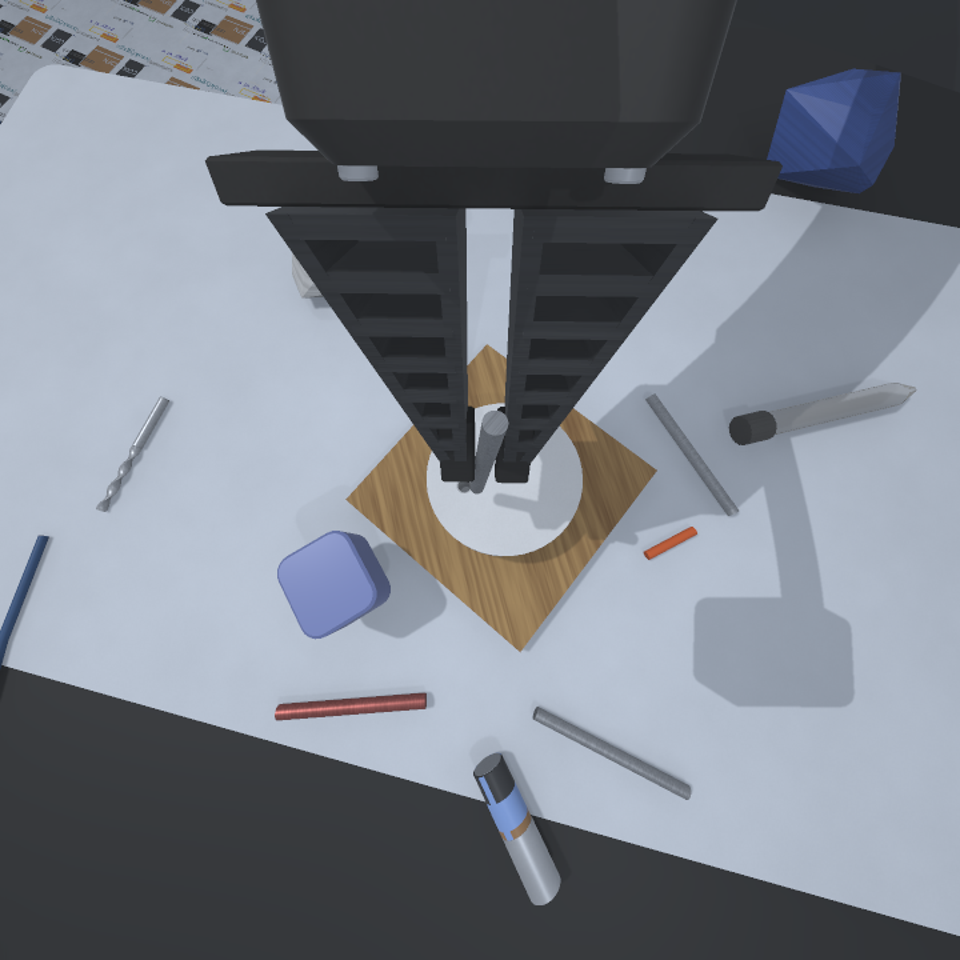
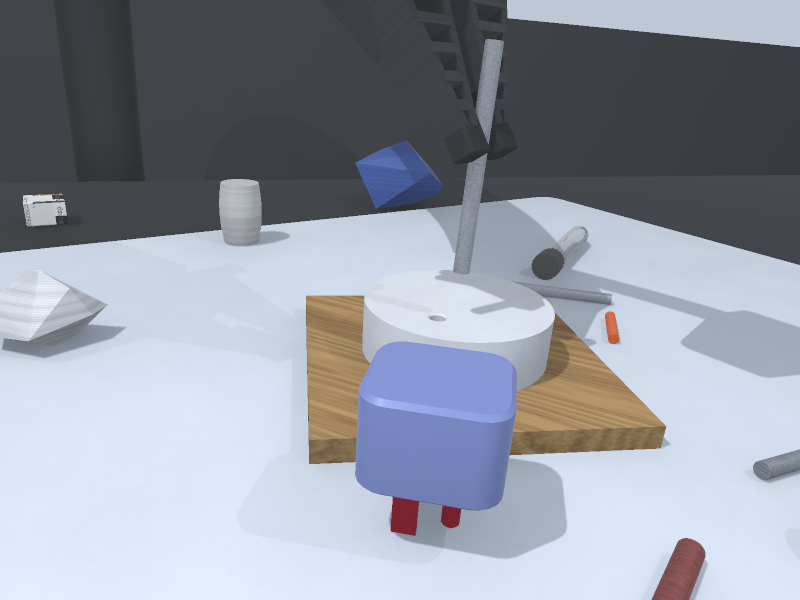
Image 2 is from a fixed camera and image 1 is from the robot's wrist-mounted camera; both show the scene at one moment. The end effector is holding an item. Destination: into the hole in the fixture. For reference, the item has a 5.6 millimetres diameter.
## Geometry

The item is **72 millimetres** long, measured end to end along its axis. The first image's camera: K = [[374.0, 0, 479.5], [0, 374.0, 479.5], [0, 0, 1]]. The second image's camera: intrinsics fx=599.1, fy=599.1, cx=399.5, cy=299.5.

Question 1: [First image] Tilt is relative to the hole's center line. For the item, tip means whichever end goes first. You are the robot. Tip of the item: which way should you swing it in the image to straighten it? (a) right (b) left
a

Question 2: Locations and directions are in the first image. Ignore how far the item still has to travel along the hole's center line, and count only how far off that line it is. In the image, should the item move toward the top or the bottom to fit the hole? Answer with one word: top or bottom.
top

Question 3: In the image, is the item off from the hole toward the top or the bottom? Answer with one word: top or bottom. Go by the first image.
bottom
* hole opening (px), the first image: (464, 485)
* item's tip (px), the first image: (477, 487)
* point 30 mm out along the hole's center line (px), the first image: (460, 470)
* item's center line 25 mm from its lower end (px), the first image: (481, 472)
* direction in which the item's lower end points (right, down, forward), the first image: [-0.06, 0.21, 0.98]
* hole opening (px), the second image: (437, 317)
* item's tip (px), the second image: (461, 271)
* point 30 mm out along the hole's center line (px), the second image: (445, 232)
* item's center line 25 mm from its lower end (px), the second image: (471, 197)
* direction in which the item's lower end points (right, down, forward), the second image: [-0.11, 0.94, 0.32]
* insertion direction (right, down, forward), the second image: [-0.06, 0.93, 0.37]
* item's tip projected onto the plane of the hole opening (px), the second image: (456, 316)
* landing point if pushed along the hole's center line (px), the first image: (477, 493)

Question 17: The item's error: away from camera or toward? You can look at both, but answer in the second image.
Away from the camera.

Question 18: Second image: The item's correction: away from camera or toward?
Toward the camera.
